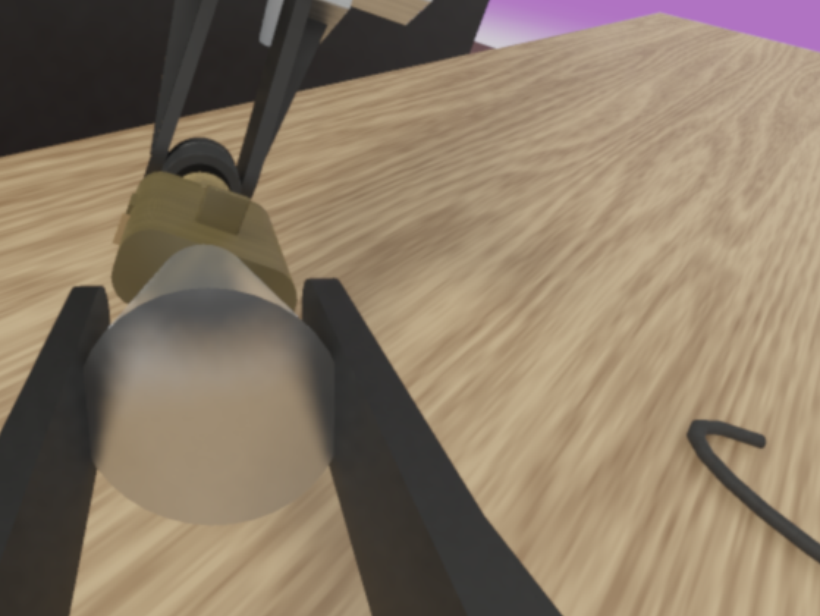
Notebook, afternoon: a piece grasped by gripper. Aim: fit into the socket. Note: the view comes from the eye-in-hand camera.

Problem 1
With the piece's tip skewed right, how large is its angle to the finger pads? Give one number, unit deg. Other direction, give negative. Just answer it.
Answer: 0
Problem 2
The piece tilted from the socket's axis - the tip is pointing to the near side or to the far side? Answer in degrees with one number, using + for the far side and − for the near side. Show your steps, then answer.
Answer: Tip at x=200, y=202
50 mm back along its center line: x=203, y=280
If it were straight, that would be at x=203, y=280
The difference has a component of 0.0 px to the near side
At about 4.68 px/mm, that's 0.0 / 4.68 = 0.0 mm
Its tail end leans asin(0.0 / 50) = 0° that way
Answer: 0
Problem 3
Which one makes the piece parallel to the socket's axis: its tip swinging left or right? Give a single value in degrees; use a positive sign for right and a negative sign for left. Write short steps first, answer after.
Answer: Tip at x=200, y=202
50 mm back along its center line: x=203, y=280
If it were straight, that would be at x=203, y=280
The difference has a component of 0.0 px left
At about 5.04 px/mm, that's 0.0 / 5.04 = 0.0 mm
Its tail end leans asin(0.0 / 50) = 0° that way
Answer: 0
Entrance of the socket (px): x=199, y=194
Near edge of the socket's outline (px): x=198, y=163
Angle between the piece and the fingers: 0°
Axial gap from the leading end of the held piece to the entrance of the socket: 8.0 mm
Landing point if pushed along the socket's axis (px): x=199, y=194
